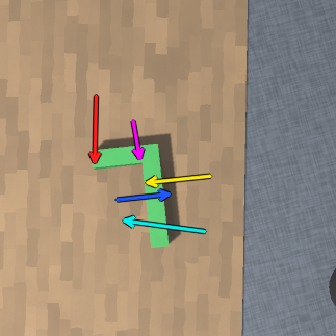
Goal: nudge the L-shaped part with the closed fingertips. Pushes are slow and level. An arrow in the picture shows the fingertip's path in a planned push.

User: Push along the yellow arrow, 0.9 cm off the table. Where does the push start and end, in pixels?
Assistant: From (210, 176) to (147, 182)

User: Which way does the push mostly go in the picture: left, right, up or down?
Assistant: left

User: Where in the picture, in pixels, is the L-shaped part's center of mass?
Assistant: (142, 183)

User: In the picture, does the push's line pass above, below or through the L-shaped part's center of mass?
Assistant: Through it

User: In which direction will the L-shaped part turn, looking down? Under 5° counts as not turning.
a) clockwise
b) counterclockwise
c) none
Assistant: c
